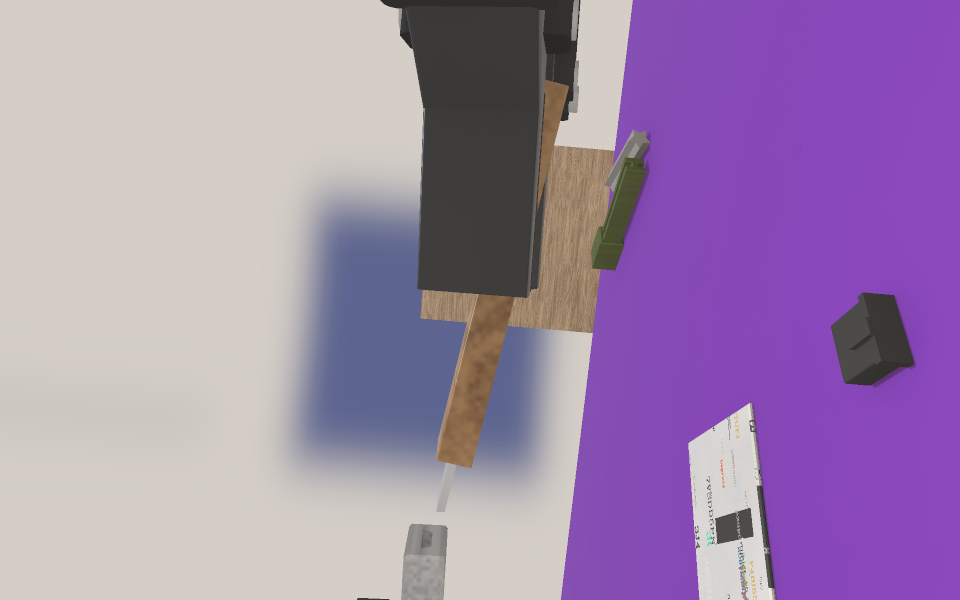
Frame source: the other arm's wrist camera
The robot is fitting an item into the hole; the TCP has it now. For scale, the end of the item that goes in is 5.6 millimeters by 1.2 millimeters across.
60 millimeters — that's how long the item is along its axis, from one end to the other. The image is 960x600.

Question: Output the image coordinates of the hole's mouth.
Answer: (426, 539)
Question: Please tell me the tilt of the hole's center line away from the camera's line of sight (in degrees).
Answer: 64
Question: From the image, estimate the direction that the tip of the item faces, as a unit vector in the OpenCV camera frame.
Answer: [-0.24, 0.97, 0.08]
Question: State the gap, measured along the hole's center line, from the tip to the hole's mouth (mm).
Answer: 5.9
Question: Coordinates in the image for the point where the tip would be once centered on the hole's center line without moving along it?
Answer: (429, 500)
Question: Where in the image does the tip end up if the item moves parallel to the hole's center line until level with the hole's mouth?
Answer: (438, 543)
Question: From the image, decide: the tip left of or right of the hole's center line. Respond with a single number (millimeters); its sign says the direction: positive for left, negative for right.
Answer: -1.7
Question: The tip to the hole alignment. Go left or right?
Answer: left
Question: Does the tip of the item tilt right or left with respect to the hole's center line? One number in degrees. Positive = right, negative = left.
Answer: -10
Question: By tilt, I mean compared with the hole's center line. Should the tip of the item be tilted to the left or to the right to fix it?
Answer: The tip should be tilted to the right.
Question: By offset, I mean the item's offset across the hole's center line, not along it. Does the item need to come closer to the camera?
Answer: No.
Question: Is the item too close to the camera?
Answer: Yes.
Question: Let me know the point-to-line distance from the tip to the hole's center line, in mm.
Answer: 2.2
